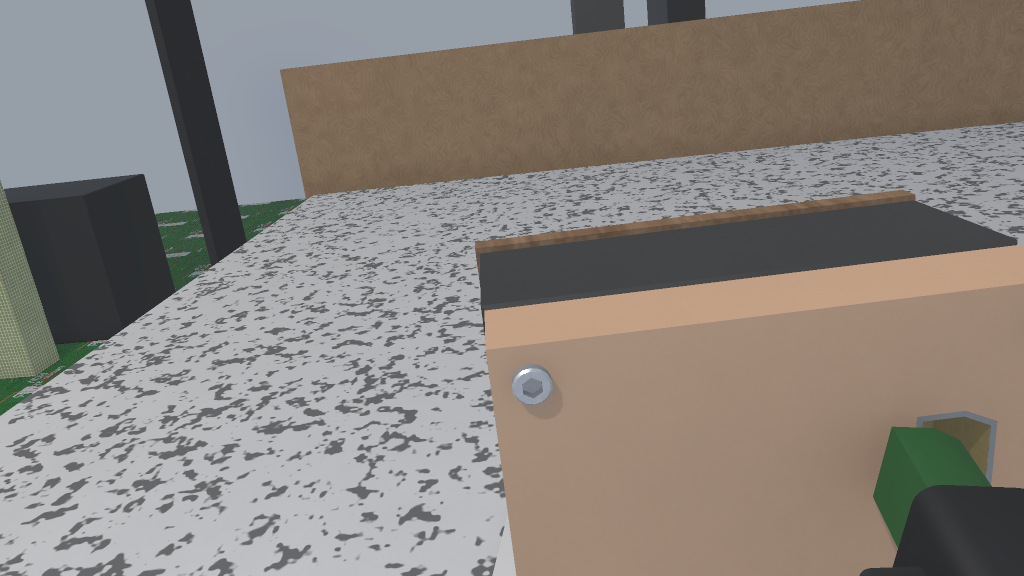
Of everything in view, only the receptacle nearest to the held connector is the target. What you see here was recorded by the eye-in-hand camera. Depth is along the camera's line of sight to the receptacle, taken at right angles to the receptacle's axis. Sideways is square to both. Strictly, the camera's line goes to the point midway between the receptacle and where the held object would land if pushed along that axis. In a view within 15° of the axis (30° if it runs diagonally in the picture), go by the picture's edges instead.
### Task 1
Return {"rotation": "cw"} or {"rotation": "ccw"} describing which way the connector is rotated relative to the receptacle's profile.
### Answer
{"rotation": "cw"}
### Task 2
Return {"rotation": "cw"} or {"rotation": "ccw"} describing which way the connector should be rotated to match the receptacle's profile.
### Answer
{"rotation": "ccw"}
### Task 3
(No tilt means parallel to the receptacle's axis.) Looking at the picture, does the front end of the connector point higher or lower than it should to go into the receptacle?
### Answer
higher
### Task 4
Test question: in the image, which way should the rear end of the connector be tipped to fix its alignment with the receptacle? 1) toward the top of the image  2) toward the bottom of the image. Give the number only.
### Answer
1
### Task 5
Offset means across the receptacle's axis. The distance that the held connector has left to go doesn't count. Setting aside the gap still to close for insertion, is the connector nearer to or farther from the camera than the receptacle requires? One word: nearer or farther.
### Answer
nearer
